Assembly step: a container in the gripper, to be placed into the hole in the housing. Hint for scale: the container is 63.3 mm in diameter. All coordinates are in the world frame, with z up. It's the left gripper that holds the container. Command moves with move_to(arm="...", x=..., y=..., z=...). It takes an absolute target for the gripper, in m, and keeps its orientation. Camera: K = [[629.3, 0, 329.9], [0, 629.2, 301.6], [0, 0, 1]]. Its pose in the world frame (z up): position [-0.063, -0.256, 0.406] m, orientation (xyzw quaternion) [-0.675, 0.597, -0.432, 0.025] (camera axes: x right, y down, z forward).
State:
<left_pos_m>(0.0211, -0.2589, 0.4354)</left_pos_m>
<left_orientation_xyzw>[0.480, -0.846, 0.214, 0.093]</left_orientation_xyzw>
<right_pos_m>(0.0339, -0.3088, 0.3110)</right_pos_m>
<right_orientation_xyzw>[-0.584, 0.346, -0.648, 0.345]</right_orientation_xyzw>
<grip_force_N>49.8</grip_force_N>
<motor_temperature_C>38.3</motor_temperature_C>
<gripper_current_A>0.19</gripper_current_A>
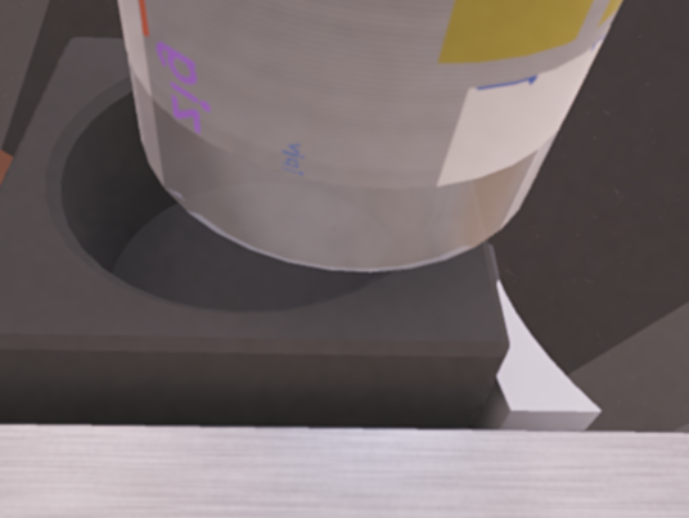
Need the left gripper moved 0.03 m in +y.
move_to(arm="left", x=0.0211, y=-0.2289, z=0.4354)
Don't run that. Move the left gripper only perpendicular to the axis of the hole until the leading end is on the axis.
move_to(arm="left", x=0.0288, y=-0.2462, z=0.4277)
